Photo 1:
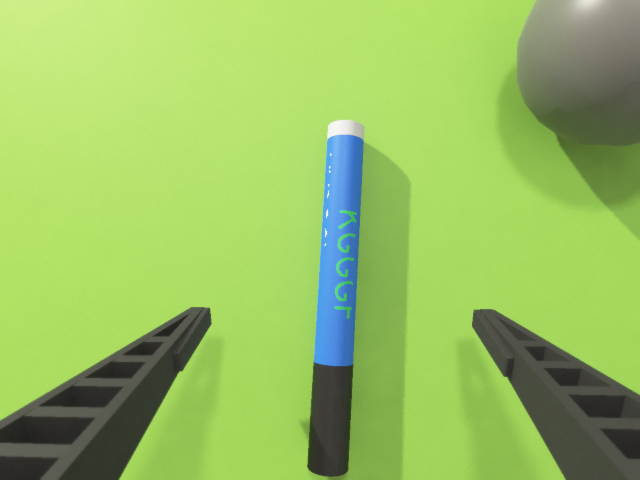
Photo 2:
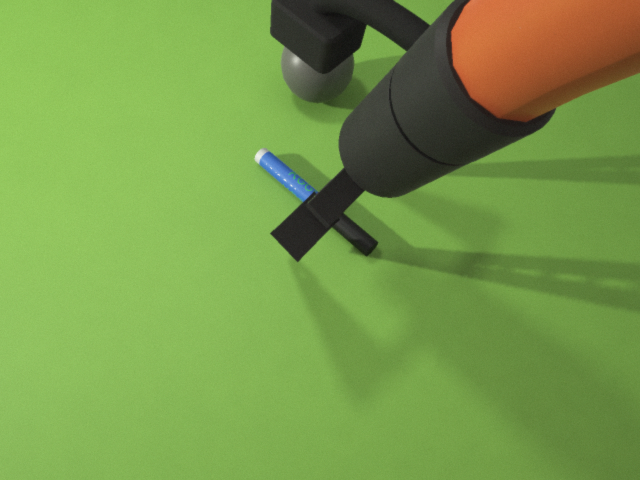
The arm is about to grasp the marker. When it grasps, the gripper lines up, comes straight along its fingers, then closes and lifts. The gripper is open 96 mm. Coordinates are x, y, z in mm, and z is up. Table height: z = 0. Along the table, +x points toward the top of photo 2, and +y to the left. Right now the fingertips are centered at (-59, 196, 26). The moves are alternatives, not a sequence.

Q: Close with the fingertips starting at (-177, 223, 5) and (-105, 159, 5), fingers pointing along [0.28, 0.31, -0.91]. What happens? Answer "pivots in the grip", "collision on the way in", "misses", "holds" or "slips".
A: collision on the way in

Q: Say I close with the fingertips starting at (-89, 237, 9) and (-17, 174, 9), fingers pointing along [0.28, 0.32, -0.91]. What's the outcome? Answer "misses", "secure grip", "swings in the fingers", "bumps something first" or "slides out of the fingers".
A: secure grip

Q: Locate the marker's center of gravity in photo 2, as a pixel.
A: (313, 199)

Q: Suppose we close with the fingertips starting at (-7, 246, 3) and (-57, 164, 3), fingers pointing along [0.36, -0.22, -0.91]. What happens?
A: A finger hits the marker on the way in.

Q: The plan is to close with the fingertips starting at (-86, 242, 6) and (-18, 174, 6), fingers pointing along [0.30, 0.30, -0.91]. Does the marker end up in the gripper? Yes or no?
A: Yes

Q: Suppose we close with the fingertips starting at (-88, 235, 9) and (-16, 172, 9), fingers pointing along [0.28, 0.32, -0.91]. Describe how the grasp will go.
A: It's held firmly, and lifts cleanly.

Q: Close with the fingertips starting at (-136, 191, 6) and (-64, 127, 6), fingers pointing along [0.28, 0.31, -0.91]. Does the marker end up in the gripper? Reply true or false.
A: true

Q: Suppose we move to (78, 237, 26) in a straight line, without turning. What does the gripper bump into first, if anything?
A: The ball

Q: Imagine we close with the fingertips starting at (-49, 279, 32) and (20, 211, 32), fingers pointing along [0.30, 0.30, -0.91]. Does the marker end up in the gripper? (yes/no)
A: no
